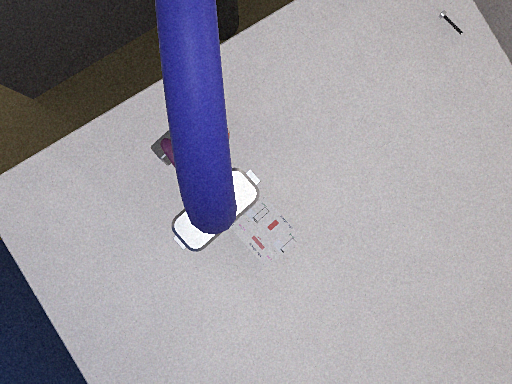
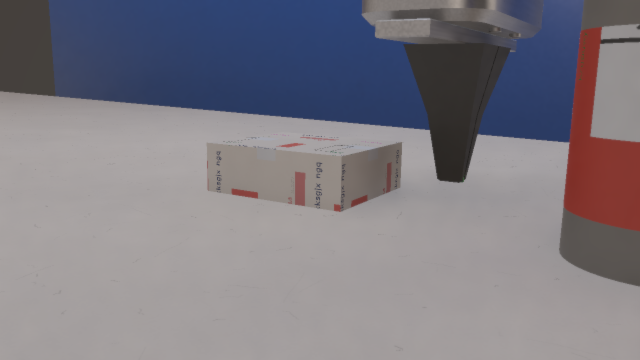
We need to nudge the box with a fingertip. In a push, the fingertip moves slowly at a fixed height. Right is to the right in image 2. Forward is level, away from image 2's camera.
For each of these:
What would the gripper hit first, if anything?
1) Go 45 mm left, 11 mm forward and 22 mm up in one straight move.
The box
